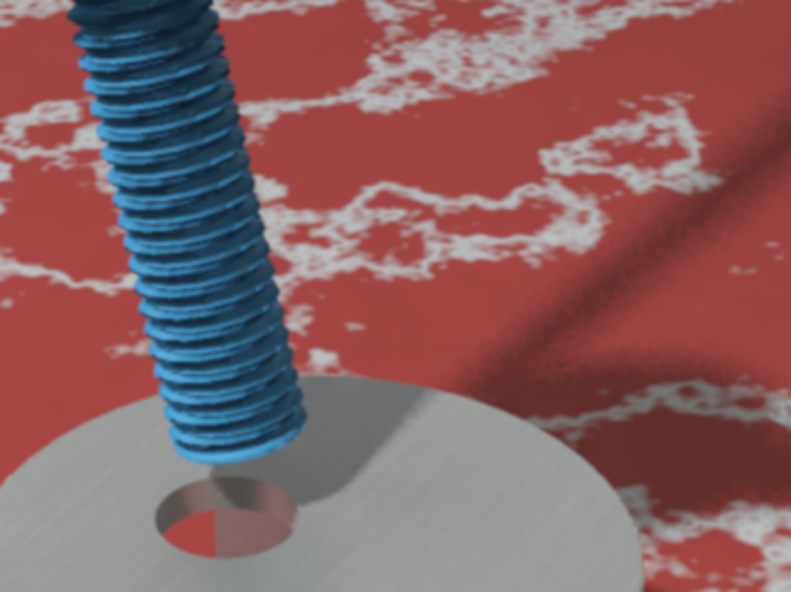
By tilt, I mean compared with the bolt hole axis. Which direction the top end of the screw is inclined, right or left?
It is inclined to the left.

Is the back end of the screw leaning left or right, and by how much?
Left, 11°

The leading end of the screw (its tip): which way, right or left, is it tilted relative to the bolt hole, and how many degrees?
Right, 11°

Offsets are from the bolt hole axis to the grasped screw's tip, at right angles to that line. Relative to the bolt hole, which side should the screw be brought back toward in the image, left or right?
Left

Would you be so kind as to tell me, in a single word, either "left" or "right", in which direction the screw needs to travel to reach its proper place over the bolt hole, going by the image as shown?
left

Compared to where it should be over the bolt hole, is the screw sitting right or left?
right

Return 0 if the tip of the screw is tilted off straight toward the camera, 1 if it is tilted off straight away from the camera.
0

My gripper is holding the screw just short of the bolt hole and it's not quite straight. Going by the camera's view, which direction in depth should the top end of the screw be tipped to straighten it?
Toward the camera

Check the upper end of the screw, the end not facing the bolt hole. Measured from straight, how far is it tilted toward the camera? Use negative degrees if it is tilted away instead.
-9°

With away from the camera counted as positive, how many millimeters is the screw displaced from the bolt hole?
5 mm

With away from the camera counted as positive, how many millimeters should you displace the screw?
-5 mm

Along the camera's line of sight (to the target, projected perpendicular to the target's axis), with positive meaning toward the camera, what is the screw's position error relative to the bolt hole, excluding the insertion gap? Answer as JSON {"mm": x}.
{"mm": -5}
